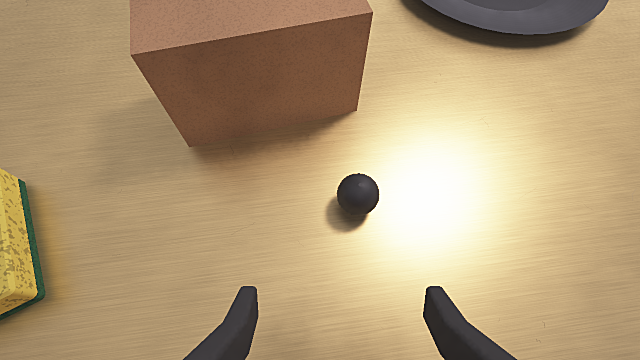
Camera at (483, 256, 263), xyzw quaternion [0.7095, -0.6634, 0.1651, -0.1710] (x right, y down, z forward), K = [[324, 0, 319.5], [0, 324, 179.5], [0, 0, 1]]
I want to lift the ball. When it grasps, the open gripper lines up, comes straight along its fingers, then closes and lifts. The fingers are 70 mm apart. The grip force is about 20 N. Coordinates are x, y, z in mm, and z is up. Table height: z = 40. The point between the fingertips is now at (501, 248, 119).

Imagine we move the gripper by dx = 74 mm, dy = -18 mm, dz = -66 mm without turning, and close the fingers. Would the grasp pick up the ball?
Yes.
